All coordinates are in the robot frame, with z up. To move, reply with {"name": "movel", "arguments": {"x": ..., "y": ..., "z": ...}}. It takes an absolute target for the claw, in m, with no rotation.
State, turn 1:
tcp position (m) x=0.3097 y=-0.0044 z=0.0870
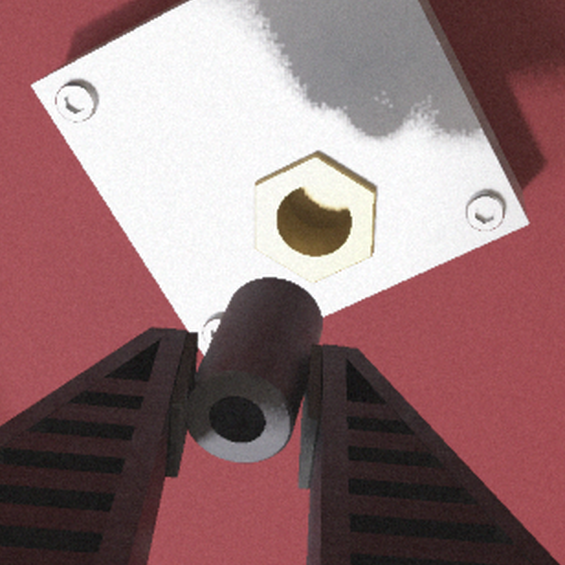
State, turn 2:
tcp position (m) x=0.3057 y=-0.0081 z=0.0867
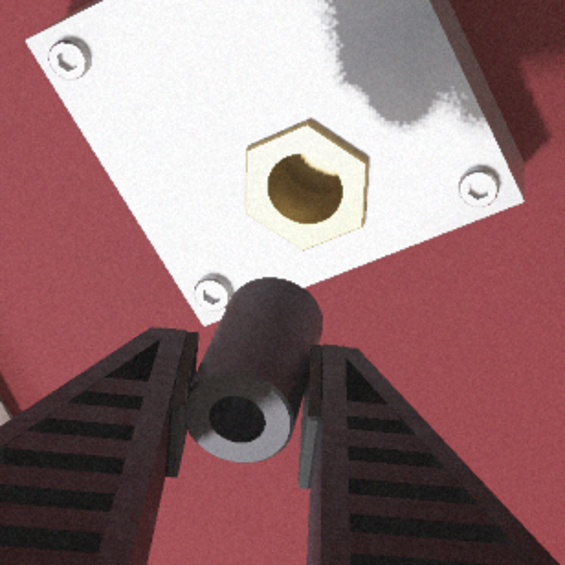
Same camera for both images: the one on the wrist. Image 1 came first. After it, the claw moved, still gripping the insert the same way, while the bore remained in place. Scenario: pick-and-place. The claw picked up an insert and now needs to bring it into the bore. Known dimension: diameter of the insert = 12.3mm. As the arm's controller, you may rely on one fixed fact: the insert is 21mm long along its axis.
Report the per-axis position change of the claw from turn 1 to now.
x=-0.0040 y=-0.0037 z=-0.0003
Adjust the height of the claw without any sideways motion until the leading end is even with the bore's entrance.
{"name": "movel", "arguments": {"x": 0.3057, "y": -0.0081, "z": 0.0443}}
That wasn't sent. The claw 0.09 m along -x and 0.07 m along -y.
{"name": "movel", "arguments": {"x": 0.2157, "y": -0.0781, "z": 0.0867}}
